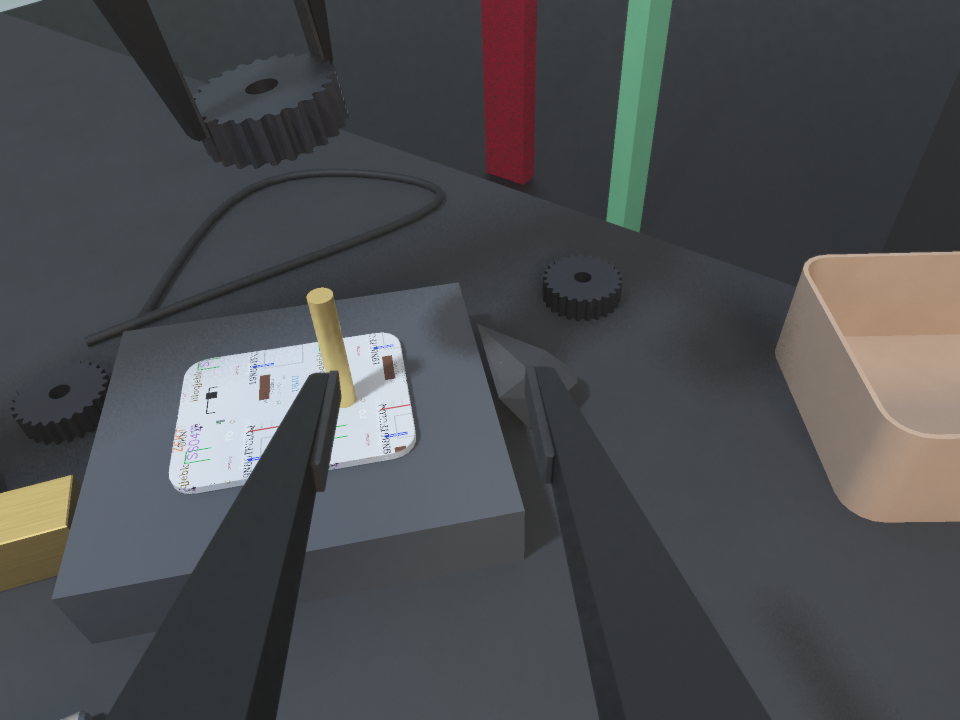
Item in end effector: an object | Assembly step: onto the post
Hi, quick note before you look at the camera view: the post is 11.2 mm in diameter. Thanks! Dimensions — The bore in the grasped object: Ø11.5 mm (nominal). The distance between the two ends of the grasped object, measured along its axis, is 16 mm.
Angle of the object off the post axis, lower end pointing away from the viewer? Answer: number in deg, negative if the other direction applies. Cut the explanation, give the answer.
0
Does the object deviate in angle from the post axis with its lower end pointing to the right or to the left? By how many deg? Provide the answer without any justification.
7° right
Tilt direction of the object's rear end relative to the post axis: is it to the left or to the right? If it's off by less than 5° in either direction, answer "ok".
Left
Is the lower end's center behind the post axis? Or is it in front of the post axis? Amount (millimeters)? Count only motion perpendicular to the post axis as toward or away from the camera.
0.7 mm behind
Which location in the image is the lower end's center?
(278, 130)
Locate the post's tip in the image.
(319, 295)
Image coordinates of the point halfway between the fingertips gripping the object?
(265, 99)
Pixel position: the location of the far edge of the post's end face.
(317, 288)
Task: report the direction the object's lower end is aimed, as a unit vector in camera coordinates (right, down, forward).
[0.15, 0.69, 0.71]
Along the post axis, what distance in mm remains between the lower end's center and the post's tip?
73.8 mm
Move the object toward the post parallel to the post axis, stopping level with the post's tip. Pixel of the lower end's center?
(318, 295)
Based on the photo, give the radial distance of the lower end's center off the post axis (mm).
0.8
